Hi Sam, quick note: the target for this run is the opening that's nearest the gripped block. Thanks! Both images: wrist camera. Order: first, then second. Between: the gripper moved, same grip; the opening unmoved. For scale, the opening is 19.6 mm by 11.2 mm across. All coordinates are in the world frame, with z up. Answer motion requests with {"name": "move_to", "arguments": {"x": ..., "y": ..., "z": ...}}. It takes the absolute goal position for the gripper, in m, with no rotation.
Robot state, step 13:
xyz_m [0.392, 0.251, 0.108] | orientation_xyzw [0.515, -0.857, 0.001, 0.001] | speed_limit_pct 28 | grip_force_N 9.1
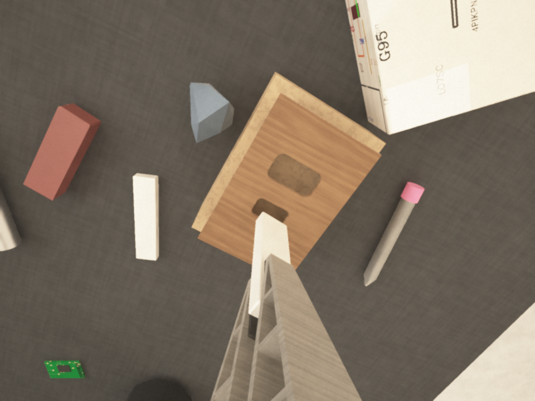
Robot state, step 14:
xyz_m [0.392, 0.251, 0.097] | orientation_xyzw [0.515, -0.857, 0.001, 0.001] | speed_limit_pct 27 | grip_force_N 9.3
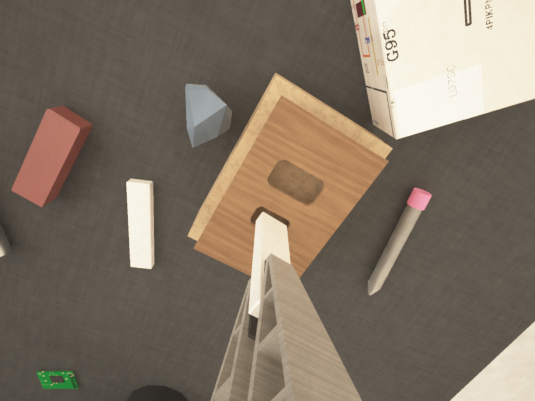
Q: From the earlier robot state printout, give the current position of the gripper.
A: [0.392, 0.251, 0.097]
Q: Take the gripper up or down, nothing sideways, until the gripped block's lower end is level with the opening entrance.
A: {"name": "move_to", "arguments": {"x": 0.392, "y": 0.251, "z": 0.097}}
